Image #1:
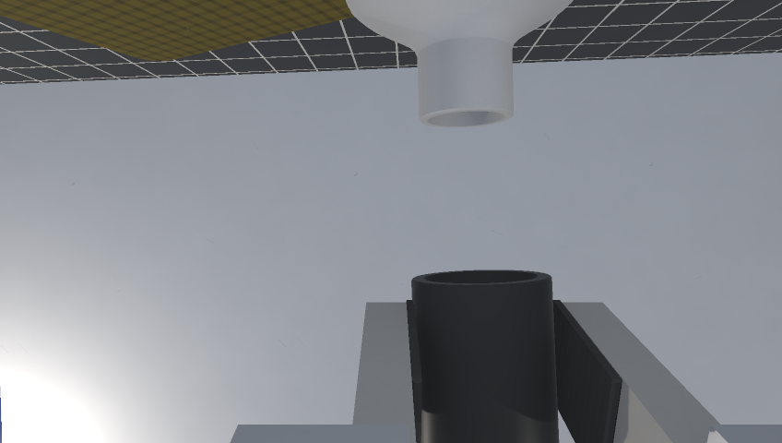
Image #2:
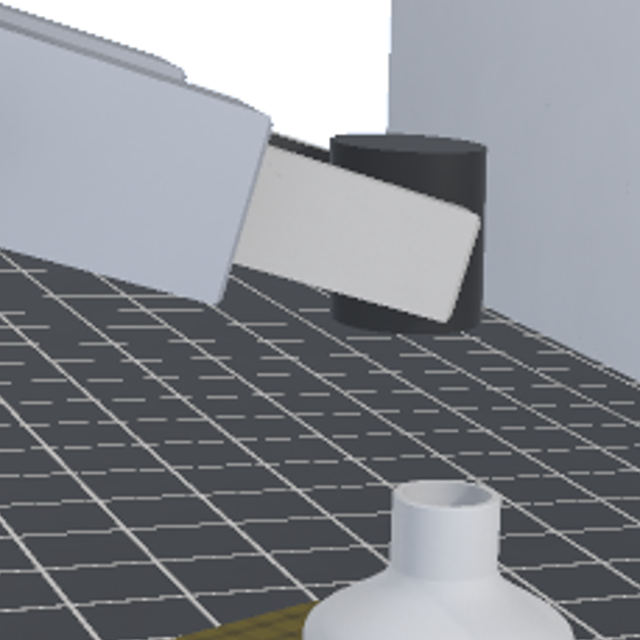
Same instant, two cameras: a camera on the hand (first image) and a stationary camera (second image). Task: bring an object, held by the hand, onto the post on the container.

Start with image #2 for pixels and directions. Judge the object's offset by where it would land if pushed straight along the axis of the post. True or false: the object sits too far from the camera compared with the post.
False
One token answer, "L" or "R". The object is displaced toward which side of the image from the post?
L
